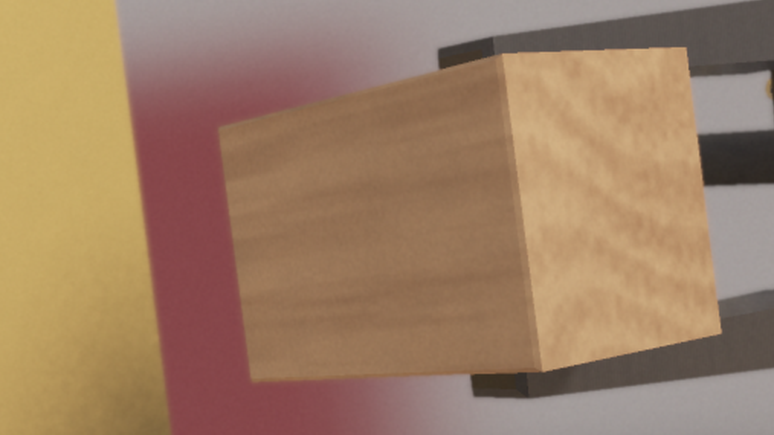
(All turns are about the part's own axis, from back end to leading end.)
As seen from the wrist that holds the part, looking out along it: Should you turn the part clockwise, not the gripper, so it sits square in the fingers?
No
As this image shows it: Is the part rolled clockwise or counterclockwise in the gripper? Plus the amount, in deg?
2 deg counterclockwise
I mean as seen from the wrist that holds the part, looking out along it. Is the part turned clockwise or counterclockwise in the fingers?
Clockwise
